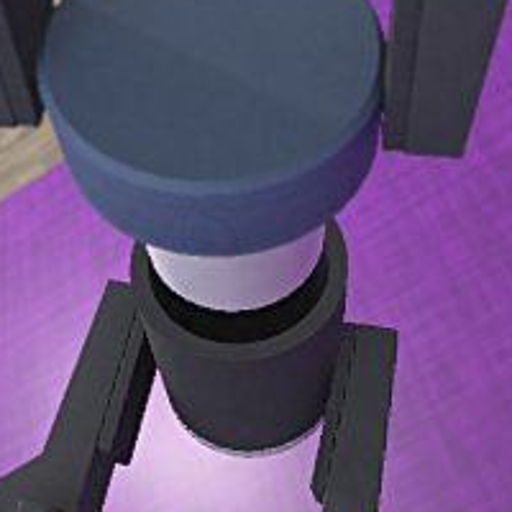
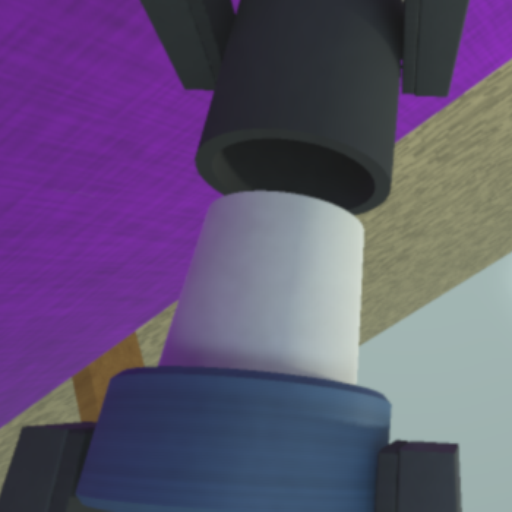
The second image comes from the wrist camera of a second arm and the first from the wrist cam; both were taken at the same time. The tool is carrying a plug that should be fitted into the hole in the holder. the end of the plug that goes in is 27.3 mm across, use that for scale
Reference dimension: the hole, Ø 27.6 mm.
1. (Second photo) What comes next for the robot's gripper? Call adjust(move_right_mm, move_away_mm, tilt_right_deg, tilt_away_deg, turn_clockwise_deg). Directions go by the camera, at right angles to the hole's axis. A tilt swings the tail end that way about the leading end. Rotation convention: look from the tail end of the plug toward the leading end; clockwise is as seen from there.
adjust(0.0, -0.1, 0, 0, 0)
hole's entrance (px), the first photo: (239, 261)
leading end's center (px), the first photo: (236, 232)
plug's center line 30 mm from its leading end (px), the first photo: (220, 100)
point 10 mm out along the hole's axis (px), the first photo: (235, 226)
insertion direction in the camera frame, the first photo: [-0.05, 0.50, 0.86]
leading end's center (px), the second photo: (287, 225)
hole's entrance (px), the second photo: (295, 180)
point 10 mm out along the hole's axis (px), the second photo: (285, 235)
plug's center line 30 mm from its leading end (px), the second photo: (251, 426)
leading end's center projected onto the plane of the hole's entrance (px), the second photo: (295, 180)
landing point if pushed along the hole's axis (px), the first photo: (240, 260)
